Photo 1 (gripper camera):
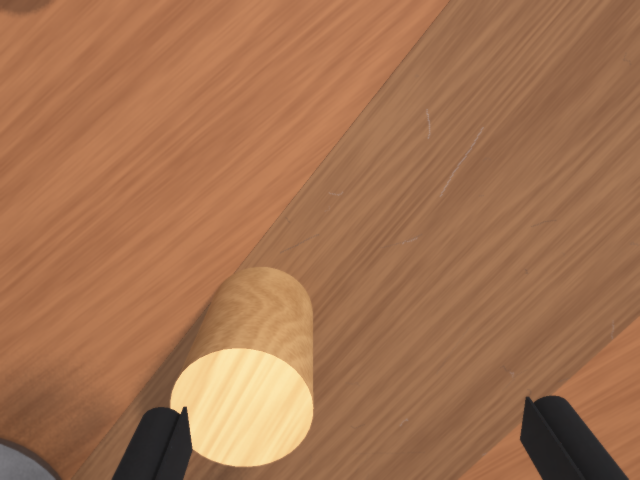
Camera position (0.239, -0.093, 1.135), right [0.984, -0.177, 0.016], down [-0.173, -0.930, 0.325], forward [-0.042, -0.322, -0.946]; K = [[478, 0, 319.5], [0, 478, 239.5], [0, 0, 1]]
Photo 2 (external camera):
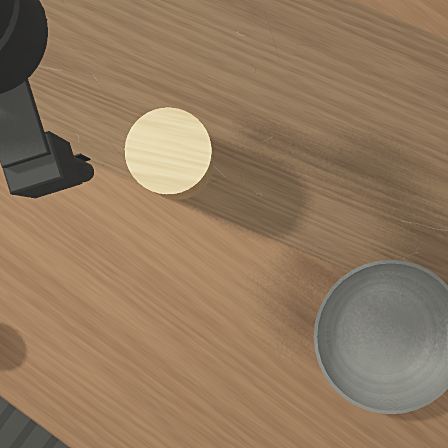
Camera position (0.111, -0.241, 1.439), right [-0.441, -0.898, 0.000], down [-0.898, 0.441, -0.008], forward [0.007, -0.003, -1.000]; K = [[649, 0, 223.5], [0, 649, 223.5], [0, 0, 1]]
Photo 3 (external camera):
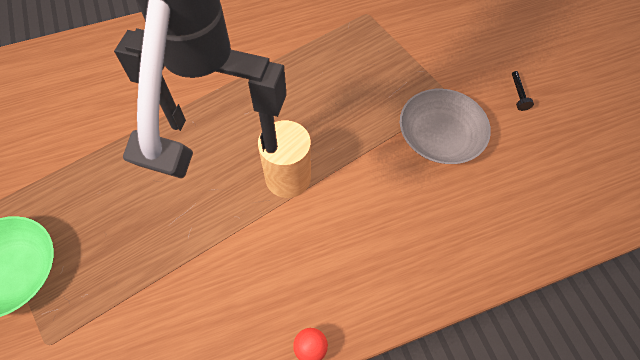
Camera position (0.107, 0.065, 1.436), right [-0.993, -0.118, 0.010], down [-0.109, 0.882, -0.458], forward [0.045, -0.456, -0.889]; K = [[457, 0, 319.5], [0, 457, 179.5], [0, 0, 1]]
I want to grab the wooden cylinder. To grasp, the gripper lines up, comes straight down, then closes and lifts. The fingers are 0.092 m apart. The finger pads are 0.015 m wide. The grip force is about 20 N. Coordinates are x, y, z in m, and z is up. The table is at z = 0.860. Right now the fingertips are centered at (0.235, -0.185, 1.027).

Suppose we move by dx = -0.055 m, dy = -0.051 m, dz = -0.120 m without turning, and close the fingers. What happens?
It's held firmly, and lifts cleanly.
